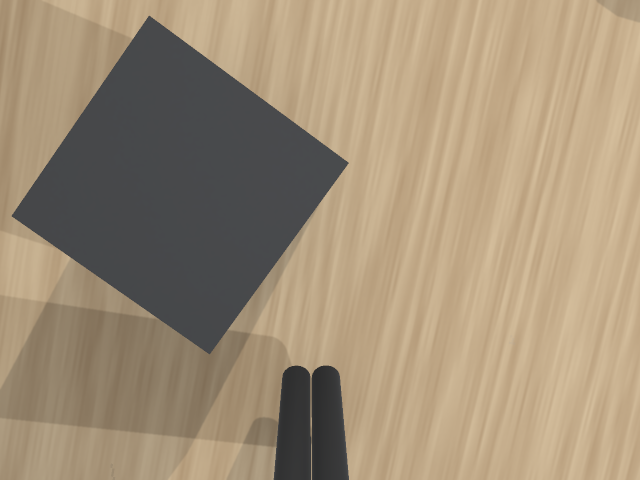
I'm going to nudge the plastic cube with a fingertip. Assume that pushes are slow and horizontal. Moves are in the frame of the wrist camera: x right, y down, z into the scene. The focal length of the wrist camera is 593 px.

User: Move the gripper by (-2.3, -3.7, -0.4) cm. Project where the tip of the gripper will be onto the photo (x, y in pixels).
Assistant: (185, 219)

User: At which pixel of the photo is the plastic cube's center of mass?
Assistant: (202, 188)

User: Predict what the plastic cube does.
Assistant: It slides, and turns clockwise by about 35° (seen from above).
